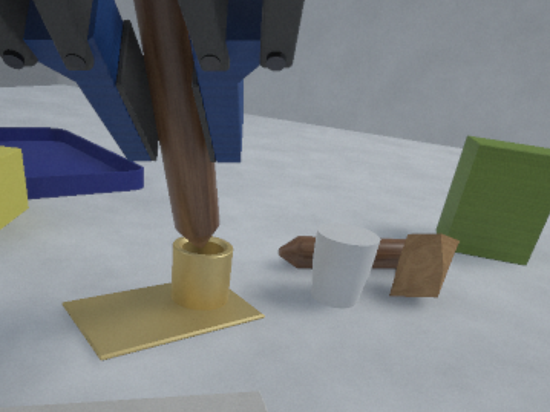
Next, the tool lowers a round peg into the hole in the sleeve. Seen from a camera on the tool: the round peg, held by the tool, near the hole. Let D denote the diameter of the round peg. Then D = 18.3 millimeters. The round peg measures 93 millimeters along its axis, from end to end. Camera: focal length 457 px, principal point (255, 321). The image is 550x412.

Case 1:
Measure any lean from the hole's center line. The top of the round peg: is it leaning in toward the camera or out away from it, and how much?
In toward the camera, 18 degrees

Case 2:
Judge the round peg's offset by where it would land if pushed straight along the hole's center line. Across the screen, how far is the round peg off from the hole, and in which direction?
1.4 mm to the left

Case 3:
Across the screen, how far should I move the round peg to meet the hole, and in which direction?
1.4 mm to the right

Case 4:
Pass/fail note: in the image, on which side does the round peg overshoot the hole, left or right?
Left

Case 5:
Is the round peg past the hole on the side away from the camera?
No

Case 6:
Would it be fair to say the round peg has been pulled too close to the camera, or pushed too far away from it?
pulled

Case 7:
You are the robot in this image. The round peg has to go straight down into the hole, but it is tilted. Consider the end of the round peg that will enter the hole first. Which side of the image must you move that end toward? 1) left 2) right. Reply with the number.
1

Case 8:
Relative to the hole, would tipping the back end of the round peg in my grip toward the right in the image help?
Yes

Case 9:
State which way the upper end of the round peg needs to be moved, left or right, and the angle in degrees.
Right, 9 degrees
